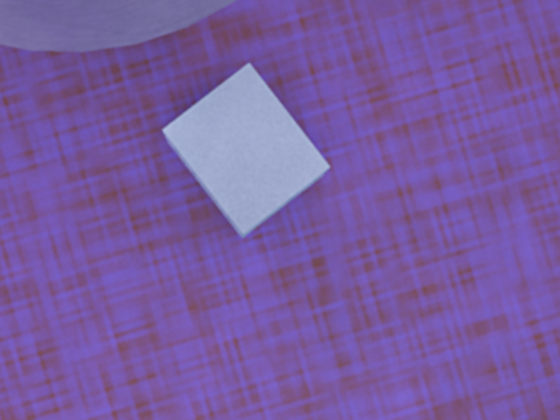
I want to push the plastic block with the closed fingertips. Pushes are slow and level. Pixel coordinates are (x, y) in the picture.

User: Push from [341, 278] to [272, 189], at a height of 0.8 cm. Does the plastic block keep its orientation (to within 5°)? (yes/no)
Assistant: yes

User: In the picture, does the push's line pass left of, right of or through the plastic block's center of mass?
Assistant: Through it

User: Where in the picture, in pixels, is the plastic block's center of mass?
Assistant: [245, 154]
